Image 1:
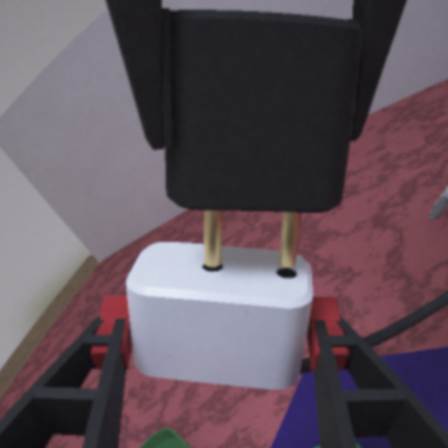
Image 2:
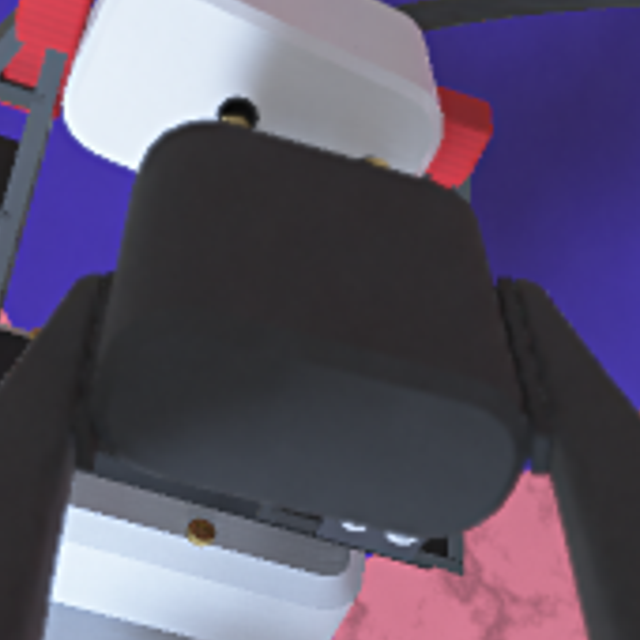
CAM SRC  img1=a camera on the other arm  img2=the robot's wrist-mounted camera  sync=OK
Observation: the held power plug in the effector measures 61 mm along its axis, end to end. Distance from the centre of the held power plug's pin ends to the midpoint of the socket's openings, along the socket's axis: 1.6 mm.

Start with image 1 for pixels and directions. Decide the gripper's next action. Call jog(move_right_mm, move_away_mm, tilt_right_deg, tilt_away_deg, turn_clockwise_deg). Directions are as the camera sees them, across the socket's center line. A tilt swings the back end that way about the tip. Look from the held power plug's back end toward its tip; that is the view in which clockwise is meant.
jog(0.0, -0.2, 0, 0, 9)

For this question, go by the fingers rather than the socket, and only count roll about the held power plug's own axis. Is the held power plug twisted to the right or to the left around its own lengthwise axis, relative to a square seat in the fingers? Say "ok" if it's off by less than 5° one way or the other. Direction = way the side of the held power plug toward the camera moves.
Left
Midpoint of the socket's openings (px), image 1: [249, 269]
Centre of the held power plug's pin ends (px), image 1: [250, 264]
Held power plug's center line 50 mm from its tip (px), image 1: [261, 63]
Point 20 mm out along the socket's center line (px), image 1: [254, 196]
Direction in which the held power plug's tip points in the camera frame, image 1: [-0.02, 0.79, 0.62]
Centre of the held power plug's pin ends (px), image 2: [304, 150]
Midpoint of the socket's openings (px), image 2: [303, 146]
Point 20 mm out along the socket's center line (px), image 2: [305, 219]
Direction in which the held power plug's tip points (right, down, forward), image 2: [-0.01, -0.52, 0.85]
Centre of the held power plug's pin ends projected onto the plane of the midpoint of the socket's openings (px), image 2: [304, 145]
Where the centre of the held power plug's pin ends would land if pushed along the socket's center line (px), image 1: [249, 269]
